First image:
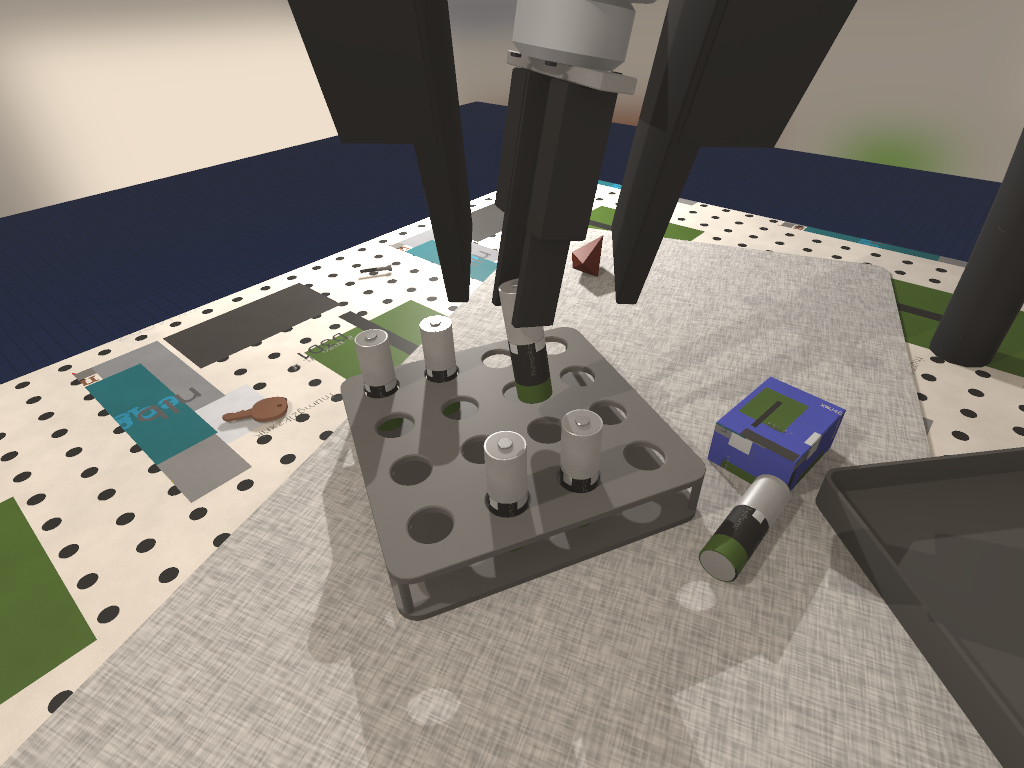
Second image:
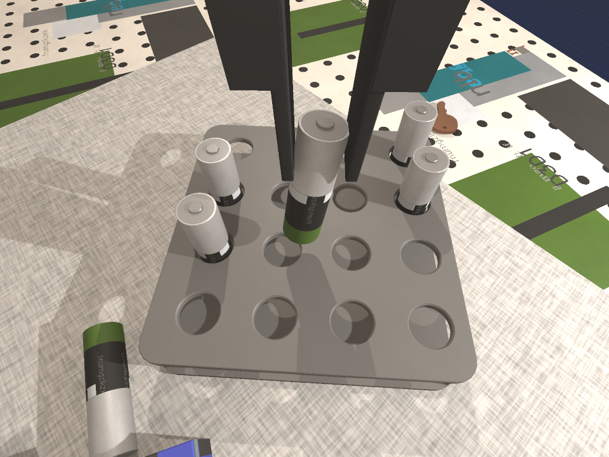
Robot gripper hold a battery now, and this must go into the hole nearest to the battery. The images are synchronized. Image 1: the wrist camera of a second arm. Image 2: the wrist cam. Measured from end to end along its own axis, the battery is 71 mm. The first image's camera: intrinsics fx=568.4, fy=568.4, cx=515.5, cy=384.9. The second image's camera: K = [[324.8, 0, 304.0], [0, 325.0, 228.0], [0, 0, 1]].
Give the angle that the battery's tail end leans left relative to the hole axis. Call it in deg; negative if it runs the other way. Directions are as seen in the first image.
8
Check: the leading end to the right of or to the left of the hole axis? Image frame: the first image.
left
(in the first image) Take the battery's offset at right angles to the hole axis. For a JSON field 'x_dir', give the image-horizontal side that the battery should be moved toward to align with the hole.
right
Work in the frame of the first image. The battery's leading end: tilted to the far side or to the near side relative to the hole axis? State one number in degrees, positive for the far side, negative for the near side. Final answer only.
-5
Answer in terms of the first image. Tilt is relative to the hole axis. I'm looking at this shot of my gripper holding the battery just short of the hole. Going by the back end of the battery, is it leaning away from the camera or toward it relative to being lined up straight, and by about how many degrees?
Away from the camera, 5°
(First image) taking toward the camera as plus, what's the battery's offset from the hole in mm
-10 mm
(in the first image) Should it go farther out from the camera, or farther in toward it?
Farther in toward the camera, 10 mm.
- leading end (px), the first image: (535, 394)
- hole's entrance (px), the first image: (547, 429)
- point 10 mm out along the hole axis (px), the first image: (547, 417)
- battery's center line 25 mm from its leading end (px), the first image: (529, 358)
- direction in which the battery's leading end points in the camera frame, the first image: [0.15, 0.84, 0.51]
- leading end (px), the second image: (301, 229)
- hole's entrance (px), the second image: (281, 248)
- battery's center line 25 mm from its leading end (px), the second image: (307, 200)
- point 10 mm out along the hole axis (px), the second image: (280, 240)
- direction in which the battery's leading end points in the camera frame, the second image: [-0.14, 0.59, 0.79]
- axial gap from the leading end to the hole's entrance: 19 mm
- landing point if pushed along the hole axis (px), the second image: (301, 246)
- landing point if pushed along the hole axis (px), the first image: (535, 419)
